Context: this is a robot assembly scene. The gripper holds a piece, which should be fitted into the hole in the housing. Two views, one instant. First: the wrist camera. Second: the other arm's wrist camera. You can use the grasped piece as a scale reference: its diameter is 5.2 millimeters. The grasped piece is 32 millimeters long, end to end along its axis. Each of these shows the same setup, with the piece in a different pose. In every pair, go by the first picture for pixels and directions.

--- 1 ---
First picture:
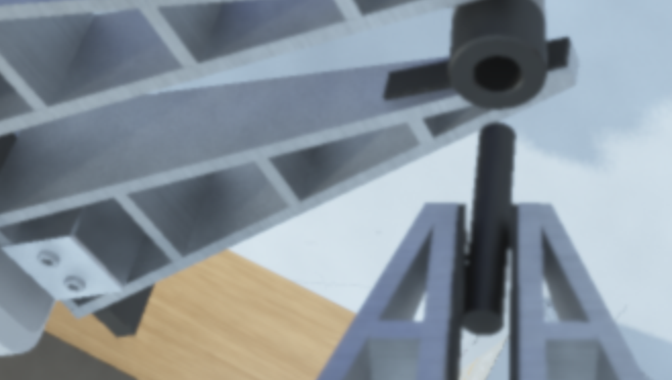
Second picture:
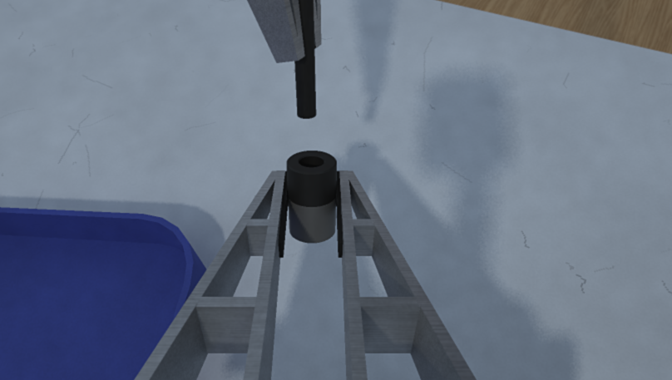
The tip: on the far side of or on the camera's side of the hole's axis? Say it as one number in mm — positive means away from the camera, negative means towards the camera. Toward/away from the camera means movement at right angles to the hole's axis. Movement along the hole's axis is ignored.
-1.3

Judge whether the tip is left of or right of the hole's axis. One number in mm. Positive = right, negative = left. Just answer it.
0.1

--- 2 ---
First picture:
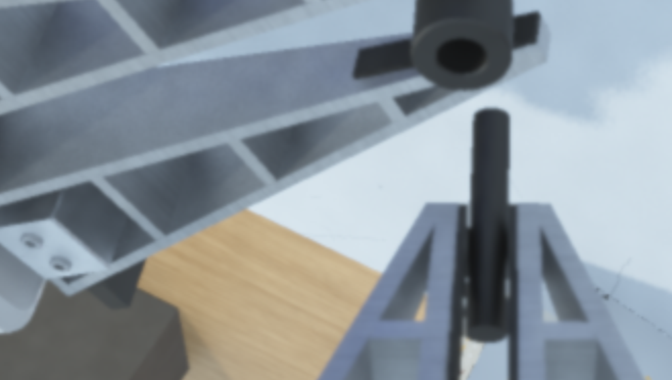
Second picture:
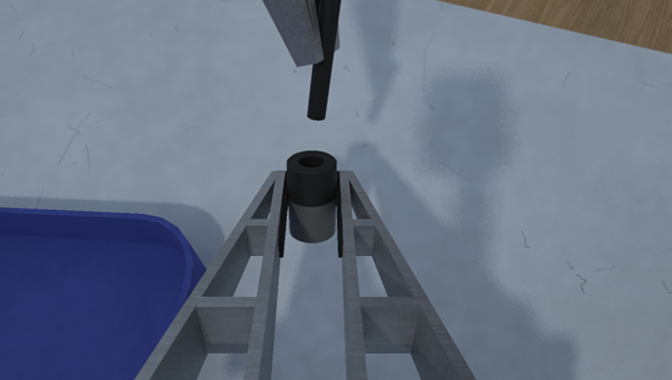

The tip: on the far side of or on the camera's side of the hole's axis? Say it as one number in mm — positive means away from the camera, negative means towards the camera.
-0.6

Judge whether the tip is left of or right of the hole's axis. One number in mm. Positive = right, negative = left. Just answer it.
4.4

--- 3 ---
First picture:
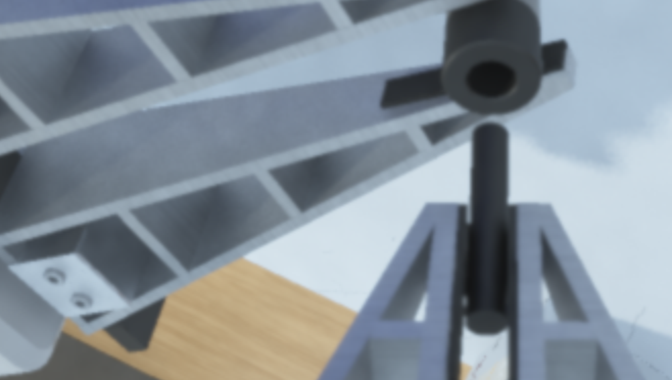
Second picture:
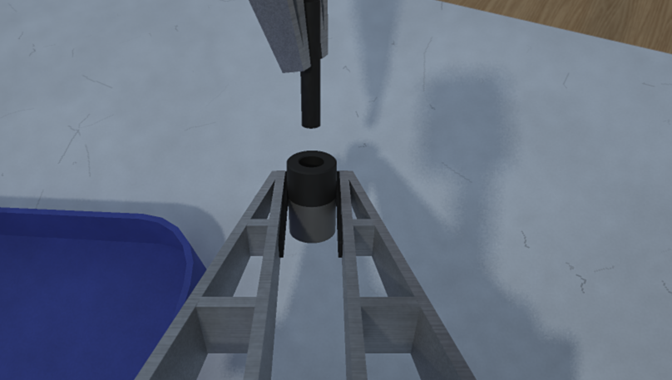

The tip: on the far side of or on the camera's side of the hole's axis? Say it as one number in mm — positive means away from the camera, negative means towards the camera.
0.0

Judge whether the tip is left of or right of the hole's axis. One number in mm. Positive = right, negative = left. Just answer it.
0.0

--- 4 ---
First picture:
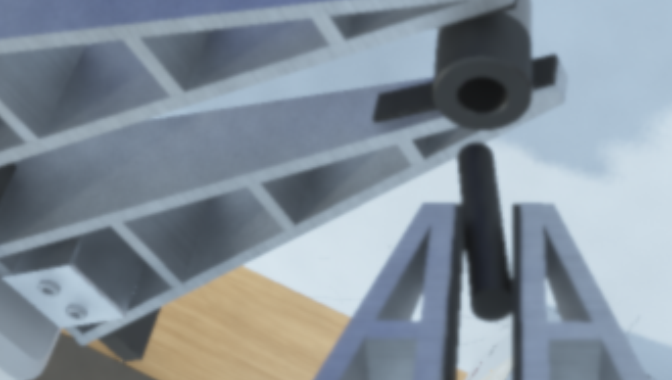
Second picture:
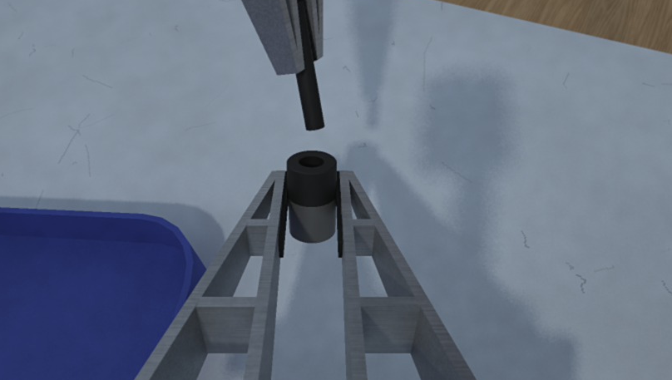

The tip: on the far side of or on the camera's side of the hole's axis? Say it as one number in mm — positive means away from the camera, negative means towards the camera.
1.6

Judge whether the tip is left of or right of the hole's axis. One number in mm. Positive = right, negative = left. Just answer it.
-0.7

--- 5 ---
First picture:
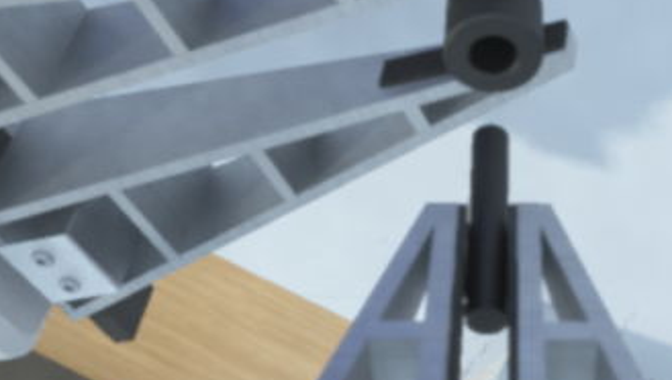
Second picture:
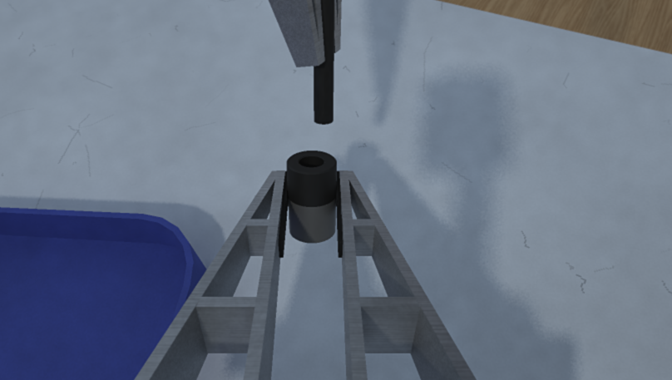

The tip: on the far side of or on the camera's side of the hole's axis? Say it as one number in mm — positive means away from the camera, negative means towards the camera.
3.7

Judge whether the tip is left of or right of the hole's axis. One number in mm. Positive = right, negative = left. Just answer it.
-0.2

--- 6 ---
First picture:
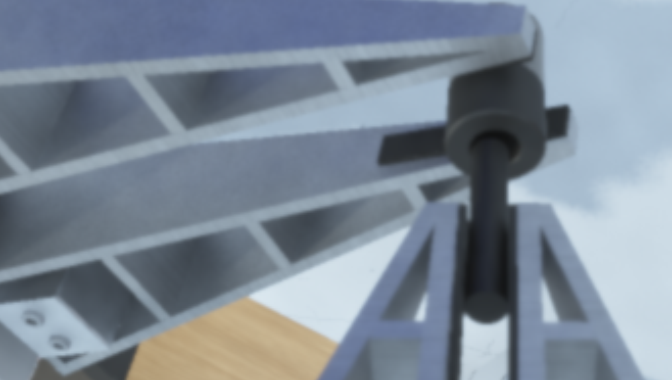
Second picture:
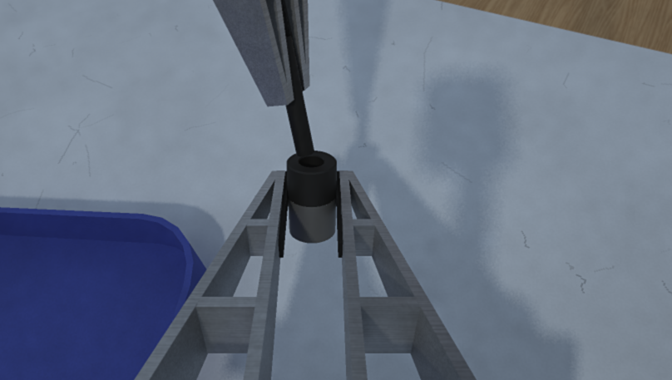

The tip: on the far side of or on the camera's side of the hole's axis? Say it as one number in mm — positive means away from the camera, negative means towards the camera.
-1.6

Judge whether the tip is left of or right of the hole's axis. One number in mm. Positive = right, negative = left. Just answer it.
-0.7
